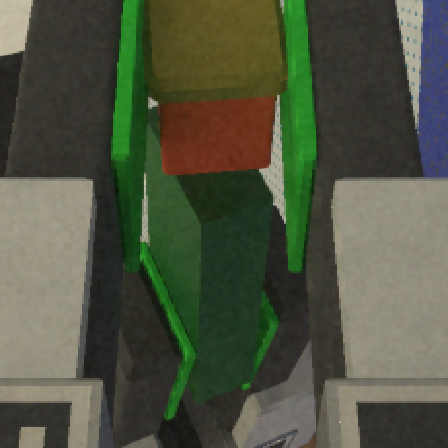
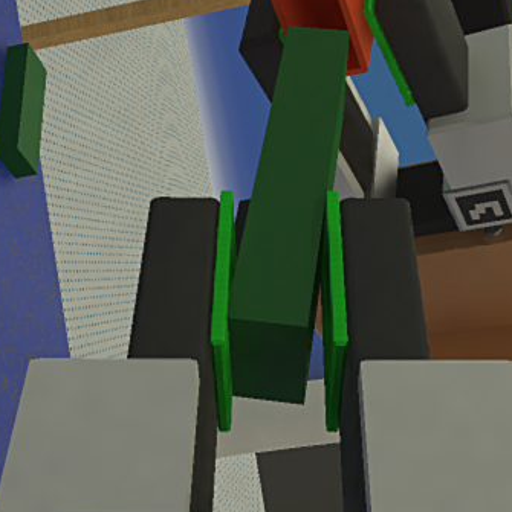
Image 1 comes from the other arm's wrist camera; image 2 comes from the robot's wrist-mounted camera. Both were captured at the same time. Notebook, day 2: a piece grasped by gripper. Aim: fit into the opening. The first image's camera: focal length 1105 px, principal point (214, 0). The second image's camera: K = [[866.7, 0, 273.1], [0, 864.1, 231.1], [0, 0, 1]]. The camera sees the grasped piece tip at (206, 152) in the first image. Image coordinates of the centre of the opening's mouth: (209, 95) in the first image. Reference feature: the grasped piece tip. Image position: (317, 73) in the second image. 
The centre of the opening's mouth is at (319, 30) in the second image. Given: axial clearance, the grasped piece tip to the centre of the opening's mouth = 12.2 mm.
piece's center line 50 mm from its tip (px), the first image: (202, 299)
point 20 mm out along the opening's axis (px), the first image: (208, 165)
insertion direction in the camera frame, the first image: [0.01, -0.63, -0.78]
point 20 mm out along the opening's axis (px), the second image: (305, 89)
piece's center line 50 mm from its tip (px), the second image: (284, 264)
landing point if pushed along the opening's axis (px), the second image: (324, 38)
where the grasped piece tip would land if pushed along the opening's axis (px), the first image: (206, 108)
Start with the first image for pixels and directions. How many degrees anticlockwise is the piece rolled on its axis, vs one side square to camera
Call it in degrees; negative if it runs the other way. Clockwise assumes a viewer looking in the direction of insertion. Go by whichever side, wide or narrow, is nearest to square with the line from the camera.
-26
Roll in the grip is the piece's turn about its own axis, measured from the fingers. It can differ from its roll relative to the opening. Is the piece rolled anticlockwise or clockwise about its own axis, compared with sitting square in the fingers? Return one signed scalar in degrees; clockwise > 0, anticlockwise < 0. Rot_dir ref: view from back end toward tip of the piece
0
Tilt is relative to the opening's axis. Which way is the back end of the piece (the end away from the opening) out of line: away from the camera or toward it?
Toward it
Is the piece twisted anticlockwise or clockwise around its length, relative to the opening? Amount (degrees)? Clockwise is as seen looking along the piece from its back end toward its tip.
clockwise, 20 degrees
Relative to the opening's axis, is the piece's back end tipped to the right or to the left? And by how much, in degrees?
left, 1 degree
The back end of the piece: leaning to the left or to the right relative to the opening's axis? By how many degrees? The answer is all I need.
left, 1 degree
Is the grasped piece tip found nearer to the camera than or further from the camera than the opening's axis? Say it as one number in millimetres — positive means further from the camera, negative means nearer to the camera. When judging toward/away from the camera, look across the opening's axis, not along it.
-2
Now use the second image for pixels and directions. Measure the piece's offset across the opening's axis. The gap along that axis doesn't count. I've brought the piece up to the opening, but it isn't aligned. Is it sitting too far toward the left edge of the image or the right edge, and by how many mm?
The right edge, 2 mm
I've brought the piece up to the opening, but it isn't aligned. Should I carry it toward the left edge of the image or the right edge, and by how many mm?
The left edge, 2 mm
